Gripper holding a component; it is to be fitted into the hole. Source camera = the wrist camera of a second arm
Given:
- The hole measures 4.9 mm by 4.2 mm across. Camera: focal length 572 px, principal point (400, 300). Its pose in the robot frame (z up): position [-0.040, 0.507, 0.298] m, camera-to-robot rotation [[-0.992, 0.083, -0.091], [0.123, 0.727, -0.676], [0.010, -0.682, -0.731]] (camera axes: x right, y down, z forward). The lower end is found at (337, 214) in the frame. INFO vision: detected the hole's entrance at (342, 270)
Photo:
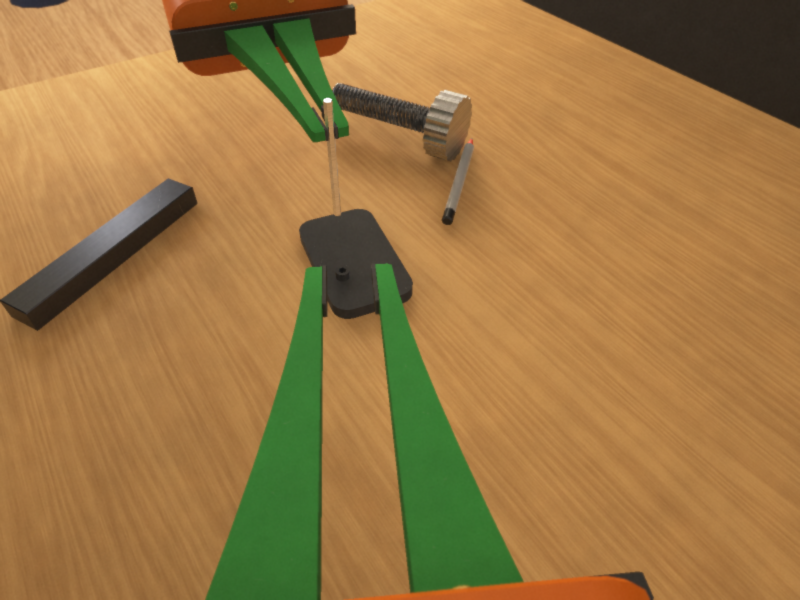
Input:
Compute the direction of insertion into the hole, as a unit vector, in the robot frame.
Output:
[0.00, 0.00, -1.00]
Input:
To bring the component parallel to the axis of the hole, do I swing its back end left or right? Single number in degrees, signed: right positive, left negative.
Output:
0
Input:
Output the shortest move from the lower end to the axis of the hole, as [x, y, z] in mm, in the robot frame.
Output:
[0.1, -0.2, 0.0]
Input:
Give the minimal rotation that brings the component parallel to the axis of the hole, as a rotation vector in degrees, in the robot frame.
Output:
[0, 0, 0]
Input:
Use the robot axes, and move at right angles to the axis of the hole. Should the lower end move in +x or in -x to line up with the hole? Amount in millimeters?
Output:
0 mm
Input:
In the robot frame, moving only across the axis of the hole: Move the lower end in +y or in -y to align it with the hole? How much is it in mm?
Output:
0 mm
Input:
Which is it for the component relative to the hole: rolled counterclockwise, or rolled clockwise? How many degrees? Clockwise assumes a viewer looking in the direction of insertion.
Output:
Can't tell exactly from this view: probably between 26° clockwise and 20° counterclockwise. I'd look again from closer, or from another side.
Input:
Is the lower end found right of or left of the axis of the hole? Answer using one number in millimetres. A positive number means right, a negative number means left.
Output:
0
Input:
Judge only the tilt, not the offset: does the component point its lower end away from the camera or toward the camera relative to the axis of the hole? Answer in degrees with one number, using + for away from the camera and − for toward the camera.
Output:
0
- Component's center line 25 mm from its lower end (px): (334, 174)
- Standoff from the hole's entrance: 42 mm
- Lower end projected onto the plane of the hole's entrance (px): (342, 270)
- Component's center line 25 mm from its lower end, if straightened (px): (334, 174)
